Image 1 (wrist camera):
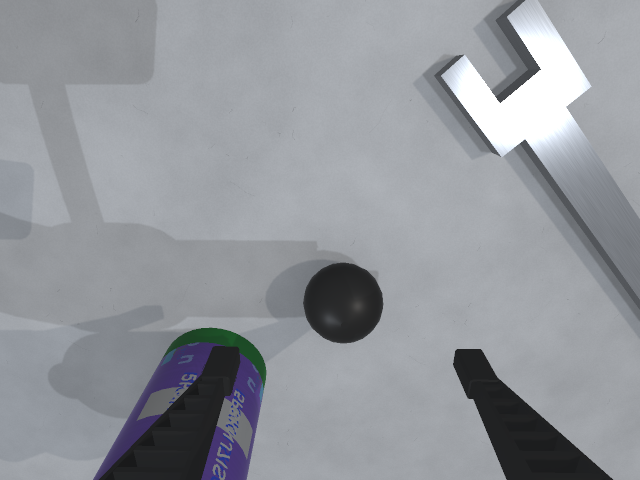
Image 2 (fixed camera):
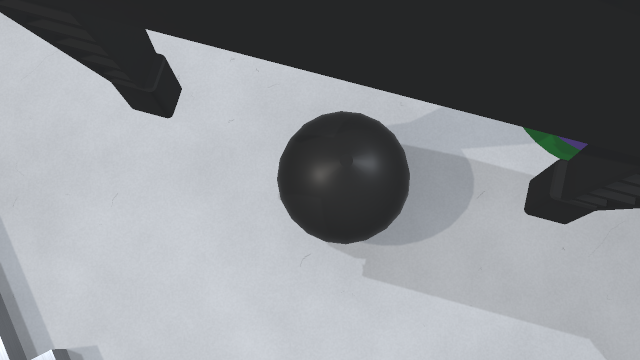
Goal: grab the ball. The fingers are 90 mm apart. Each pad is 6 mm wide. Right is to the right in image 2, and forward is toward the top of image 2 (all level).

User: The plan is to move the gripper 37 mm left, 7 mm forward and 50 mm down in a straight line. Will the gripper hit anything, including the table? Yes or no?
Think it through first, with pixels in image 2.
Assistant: Path of the gripper's tip: (349, 148) to (228, 169)
Height above the table: 73 mm to 23 mm
After 49 mm, a finger hits the ball at (394, 192).
Answer: Yes
